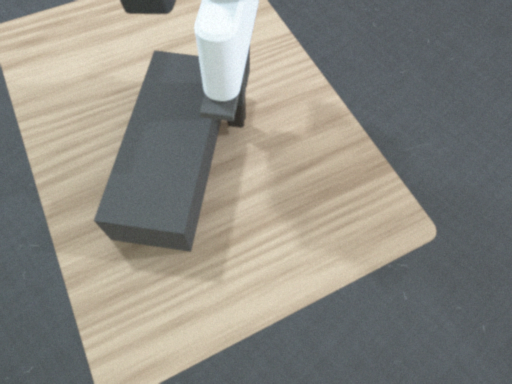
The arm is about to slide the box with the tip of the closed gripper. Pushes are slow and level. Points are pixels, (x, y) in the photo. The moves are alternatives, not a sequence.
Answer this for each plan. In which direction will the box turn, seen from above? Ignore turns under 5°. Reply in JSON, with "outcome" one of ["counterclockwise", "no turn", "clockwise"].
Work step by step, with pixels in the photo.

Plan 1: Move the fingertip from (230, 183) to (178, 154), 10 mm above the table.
Center of mass: (171, 144)
The line of the push goes through the center of mass.
That leaves almost no lever to turn it.
Answer: {"outcome": "no turn"}

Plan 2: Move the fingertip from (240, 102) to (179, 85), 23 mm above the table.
Center of mass: (171, 144)
Looking along the push, its line passes 64 mm right of the center of mass.
Pushing on the right turns it counterclockwise.
Answer: {"outcome": "counterclockwise"}
